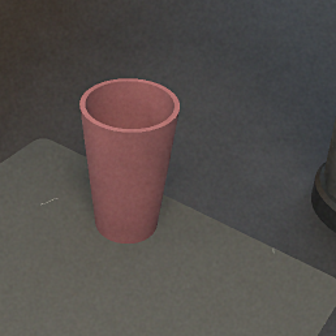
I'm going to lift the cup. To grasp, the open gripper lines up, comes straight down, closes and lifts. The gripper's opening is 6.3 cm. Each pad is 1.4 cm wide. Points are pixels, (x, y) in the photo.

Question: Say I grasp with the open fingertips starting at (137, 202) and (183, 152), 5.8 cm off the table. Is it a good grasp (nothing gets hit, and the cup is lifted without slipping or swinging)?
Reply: No
